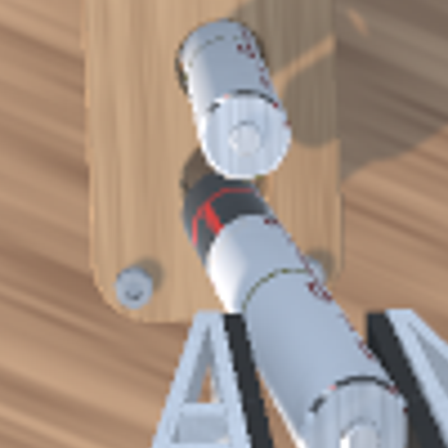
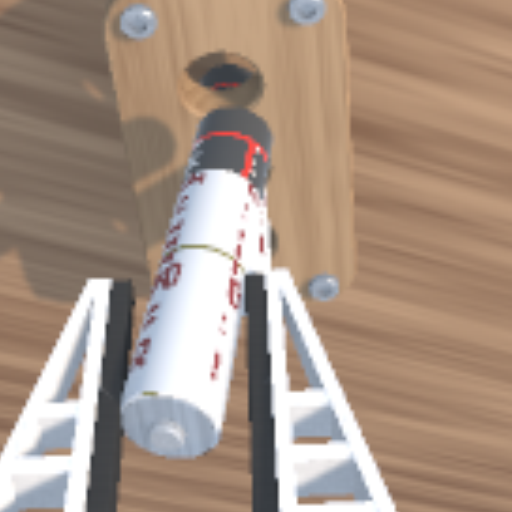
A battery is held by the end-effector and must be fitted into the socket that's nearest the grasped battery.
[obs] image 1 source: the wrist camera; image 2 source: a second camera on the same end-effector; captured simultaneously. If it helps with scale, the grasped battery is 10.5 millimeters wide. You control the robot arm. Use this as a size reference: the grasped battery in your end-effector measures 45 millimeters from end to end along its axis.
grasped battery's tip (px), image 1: [220, 209]
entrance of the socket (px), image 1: [227, 183]
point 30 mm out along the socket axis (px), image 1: [259, 306]
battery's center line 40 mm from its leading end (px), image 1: [341, 408]
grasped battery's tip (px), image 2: [235, 134]
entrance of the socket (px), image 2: [220, 87]
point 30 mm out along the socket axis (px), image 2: [222, 244]
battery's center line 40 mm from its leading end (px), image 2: [176, 392]
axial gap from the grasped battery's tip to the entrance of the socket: 9.4 mm
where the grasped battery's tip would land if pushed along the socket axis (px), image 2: [234, 91]
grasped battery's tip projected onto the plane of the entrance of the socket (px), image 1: [213, 176]
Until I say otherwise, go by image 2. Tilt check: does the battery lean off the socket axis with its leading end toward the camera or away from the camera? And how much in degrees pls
0°
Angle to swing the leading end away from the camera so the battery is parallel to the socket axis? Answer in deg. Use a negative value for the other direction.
0
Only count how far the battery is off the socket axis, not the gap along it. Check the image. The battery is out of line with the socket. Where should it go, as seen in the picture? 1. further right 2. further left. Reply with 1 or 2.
2
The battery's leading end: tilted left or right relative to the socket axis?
right
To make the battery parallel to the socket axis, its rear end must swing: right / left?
right
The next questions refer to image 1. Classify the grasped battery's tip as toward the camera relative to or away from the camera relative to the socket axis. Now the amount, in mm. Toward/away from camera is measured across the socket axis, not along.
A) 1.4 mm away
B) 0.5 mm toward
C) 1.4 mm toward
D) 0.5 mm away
C
